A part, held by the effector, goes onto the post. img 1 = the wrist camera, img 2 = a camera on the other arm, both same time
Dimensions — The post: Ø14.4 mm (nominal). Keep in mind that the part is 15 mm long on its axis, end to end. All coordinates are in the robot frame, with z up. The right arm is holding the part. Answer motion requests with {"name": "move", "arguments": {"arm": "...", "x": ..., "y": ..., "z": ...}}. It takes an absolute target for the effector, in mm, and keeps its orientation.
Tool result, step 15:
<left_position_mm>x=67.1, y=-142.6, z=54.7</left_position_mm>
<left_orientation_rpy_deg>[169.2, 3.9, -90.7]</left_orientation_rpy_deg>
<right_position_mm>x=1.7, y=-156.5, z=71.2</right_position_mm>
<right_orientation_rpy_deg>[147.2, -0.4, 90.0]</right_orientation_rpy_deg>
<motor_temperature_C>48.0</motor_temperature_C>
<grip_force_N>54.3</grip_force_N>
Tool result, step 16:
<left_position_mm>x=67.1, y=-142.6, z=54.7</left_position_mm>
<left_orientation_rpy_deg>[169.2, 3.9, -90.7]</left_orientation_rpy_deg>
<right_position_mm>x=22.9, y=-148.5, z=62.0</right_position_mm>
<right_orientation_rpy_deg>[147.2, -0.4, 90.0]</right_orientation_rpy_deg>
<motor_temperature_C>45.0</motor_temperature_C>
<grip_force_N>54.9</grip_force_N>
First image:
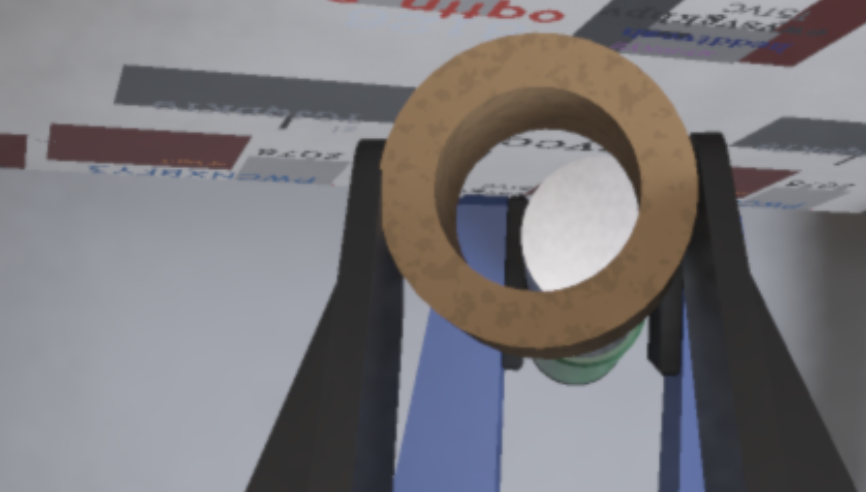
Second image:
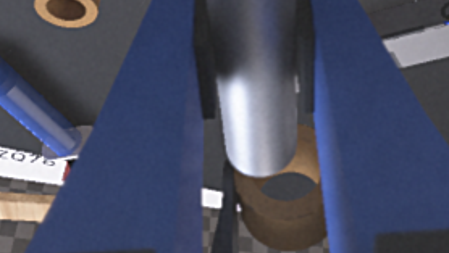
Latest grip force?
54.9 N

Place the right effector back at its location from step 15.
{"name": "move", "arguments": {"arm": "right", "x": 1.7, "y": -156.5, "z": 71.2}}
